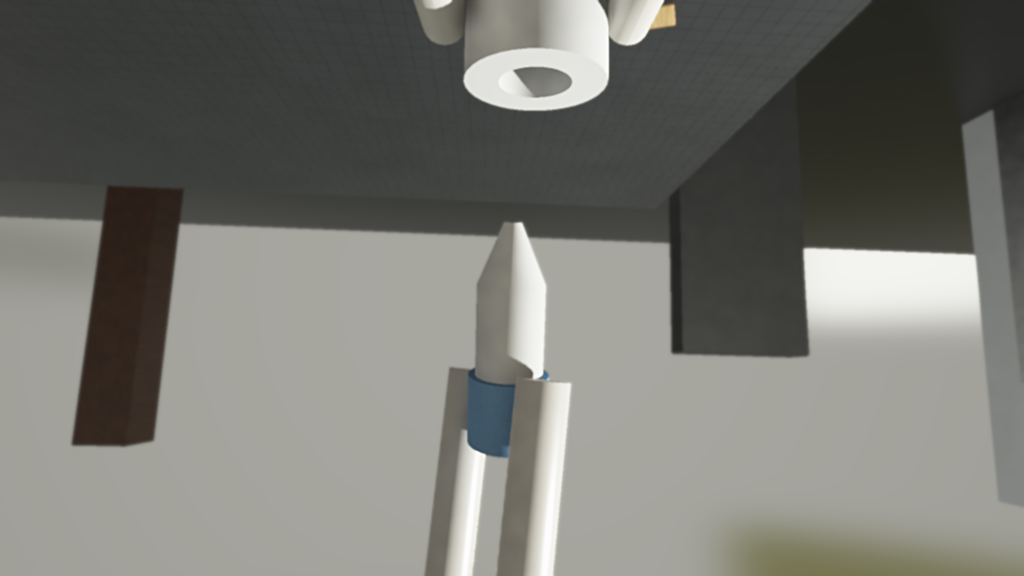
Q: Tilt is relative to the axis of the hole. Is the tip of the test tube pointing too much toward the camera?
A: Yes
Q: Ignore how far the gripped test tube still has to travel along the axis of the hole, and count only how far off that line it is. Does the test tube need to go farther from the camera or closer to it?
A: Farther from the camera, by 2 mm.
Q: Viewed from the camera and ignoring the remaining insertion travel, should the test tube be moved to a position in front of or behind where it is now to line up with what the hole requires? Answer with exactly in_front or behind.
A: behind
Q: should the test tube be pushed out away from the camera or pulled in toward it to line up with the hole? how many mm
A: pushed out away from the camera, 2 mm
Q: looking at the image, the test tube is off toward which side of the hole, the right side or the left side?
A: the left side
